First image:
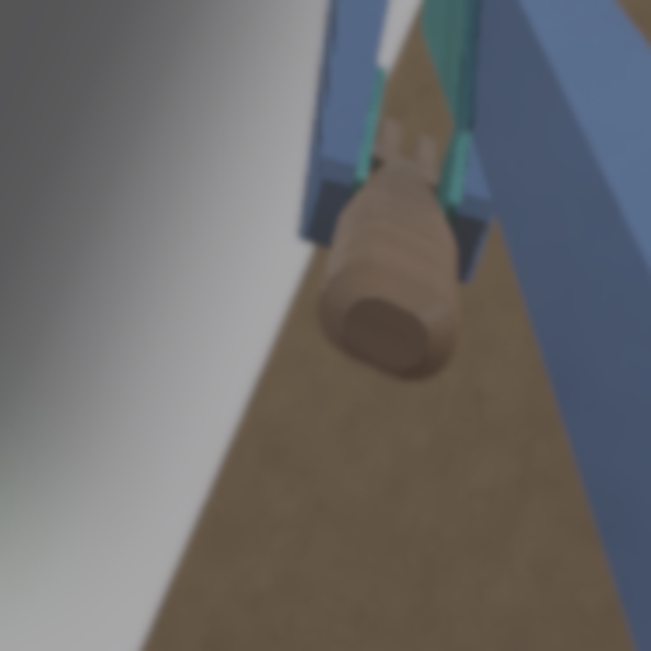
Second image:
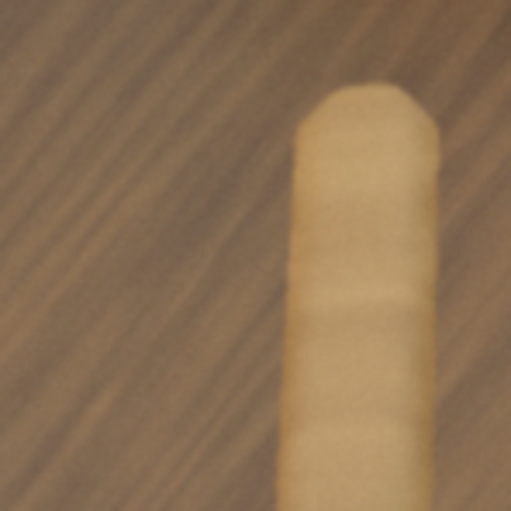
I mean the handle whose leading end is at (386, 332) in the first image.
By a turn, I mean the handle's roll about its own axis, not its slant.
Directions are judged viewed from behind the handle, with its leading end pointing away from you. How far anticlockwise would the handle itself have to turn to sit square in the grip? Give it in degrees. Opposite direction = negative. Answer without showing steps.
-11
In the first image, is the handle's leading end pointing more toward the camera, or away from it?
toward
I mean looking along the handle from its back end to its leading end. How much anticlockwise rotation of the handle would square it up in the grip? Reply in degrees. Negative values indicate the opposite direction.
-11
